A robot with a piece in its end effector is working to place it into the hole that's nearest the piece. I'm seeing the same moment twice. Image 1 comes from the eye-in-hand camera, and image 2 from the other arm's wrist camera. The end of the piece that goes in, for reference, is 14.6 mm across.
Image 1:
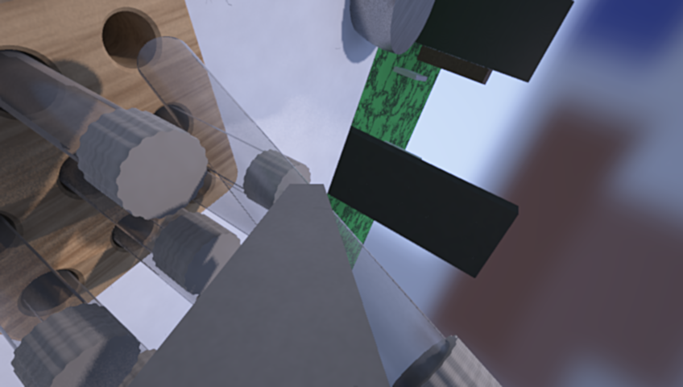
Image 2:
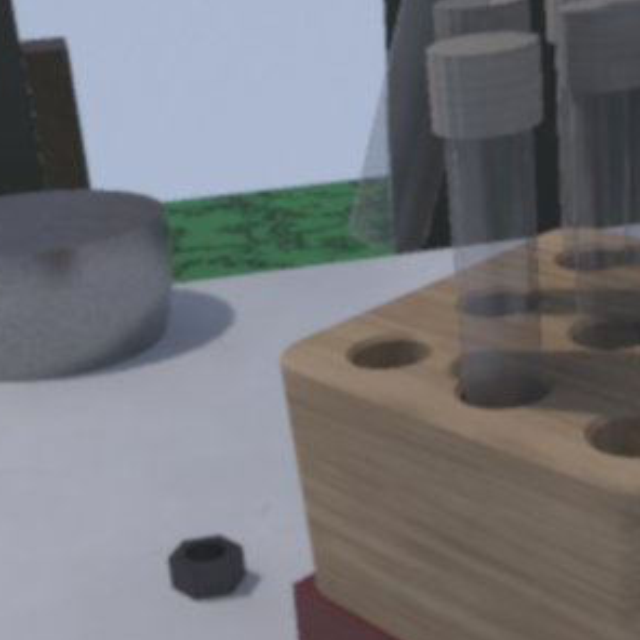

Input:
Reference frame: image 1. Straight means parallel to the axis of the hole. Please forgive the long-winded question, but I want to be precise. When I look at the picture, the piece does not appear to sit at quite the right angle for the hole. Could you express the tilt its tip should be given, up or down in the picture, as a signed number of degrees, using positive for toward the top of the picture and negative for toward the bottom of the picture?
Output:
-20°
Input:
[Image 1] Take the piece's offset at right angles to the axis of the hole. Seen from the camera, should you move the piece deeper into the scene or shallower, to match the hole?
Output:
Deeper
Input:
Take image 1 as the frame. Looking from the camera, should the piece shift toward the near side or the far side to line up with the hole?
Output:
Far side
